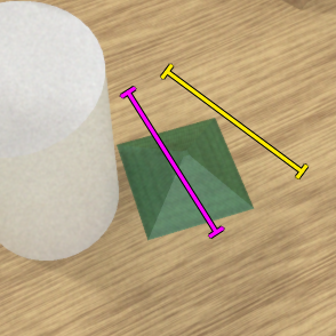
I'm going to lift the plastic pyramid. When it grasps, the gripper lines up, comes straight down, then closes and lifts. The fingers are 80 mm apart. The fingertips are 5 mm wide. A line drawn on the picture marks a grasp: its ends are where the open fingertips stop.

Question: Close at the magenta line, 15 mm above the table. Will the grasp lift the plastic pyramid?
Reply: No.
